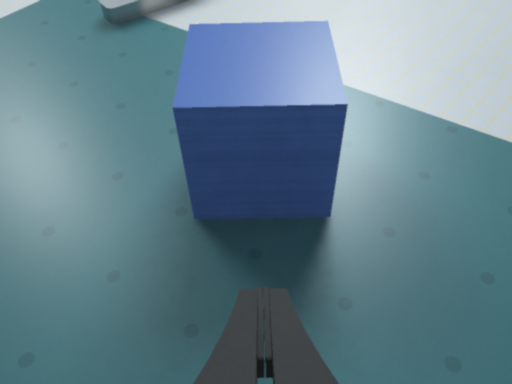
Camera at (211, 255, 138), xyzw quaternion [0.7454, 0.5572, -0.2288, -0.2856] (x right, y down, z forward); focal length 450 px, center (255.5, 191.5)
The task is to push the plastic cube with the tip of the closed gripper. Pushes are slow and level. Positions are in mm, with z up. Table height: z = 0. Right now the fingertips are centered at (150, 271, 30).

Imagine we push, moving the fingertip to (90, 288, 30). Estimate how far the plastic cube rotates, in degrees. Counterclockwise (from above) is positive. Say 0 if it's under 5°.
0

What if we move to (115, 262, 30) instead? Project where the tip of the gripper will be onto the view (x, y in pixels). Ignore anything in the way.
(202, 209)

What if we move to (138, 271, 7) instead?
(253, 299)

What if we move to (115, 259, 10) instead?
(200, 247)
